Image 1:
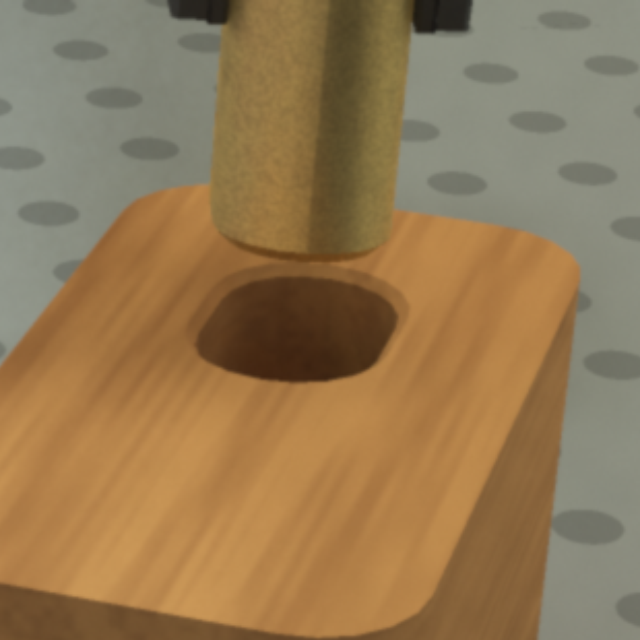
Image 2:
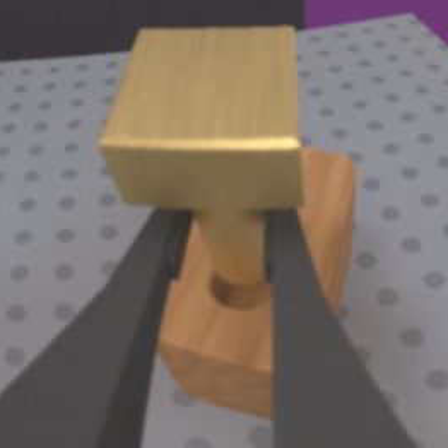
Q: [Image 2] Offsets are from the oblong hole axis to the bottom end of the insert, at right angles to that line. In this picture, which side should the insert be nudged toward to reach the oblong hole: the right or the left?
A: It should be nudged toward the left.
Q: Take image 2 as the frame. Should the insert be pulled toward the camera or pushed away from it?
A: pulled
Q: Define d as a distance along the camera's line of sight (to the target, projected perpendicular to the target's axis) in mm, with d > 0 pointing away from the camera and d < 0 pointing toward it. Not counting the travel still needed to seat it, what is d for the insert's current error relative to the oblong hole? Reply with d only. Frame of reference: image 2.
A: 1.0
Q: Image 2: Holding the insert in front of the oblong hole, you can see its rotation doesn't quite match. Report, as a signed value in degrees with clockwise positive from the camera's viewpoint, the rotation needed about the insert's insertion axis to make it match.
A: +17 degrees
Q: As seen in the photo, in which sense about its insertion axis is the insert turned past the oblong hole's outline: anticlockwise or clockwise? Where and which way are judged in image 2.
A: anticlockwise
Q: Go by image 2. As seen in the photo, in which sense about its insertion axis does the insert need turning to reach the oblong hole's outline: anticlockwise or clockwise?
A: clockwise
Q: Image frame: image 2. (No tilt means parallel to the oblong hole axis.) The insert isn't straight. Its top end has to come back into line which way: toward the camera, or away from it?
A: away
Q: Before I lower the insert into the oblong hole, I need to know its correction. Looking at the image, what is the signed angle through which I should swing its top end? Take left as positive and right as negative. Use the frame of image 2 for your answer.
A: -3°
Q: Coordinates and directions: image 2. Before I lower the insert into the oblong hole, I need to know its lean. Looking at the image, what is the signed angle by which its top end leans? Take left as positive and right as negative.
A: 3°
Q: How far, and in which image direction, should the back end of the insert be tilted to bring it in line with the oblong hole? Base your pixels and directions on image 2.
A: 3° to the right
